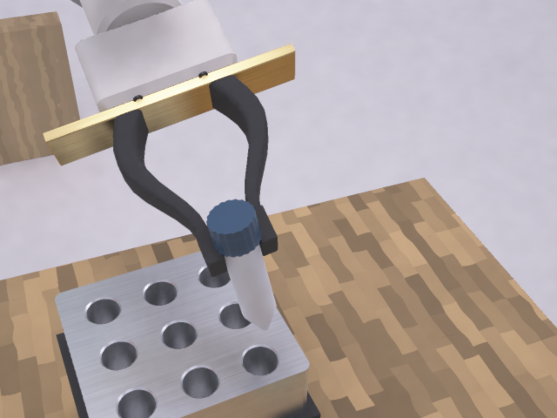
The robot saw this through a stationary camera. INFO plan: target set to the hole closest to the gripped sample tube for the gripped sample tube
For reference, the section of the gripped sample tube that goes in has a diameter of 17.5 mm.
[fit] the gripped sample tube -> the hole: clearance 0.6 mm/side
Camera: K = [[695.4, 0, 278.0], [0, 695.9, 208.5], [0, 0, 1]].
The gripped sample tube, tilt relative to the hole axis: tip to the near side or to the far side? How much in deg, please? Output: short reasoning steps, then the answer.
Tip at x=264, y=327
50 mm back along its center line: x=244, y=261
If it were straight, that would be at x=265, y=257
The difference has a component of 3.2 px to the near side
At about 1.52 px/mm, that's 3.2 / 1.52 = 2.1 mm
Its upper end leans asin(2.1 / 50) = 2° that way, so its tip points to the far side
=> Far side, 2°

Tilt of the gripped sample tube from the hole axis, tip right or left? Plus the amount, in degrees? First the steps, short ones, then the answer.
Tip at x=264, y=327
50 mm back along its center line: x=244, y=261
If it were straight, that would be at x=265, y=257
The difference has a component of 20.6 px left
At about 2.15 px/mm, that's 20.6 / 2.15 = 9.6 mm
Its upper end leans asin(9.6 / 50) = 11° that way, so its tip points right
=> Right, 11°

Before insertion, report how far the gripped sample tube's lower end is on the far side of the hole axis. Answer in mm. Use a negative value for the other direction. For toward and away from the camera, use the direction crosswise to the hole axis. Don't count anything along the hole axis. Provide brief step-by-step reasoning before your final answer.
Tip at x=264, y=327, hole at x=260, y=359
Gap along the axis ≈ 22.4 mm
Pushed straight in, it lands at x=264, y=354
Its miss has a component of 5.3 px to the far side
Scale that way ≈ 1.53 px/mm
Offset = 5.3 / 1.53 = 3.5 mm
=> 3.5

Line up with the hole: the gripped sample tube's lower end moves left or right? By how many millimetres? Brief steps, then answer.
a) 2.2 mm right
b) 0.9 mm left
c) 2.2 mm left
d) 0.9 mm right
Tip at x=264, y=327, hole at x=260, y=359
Gap along the axis ≈ 22.4 mm
Pushed straight in, it lands at x=264, y=354
Its miss has a component of 4.1 px right
Scale that way ≈ 1.88 px/mm
Offset = 4.1 / 1.88 = 2.2 mm
=> c
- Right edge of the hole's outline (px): x=277, y=359
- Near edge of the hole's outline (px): x=260, y=374
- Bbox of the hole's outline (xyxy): [242, 345, 277, 374]
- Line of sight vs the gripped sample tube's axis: 39°
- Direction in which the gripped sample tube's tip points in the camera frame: [0.17, 0.72, 0.68]
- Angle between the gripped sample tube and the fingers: 67°
